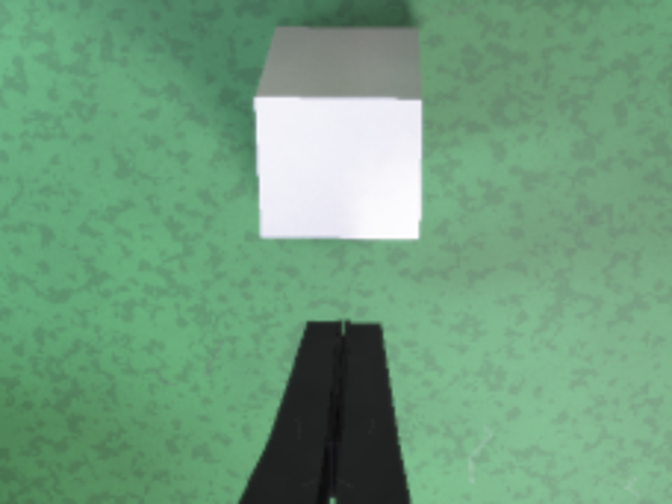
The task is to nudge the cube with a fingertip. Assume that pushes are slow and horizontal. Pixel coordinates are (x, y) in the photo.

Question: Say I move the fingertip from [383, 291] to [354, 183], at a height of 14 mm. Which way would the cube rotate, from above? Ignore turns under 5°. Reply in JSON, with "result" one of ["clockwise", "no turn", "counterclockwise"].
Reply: {"result": "no turn"}
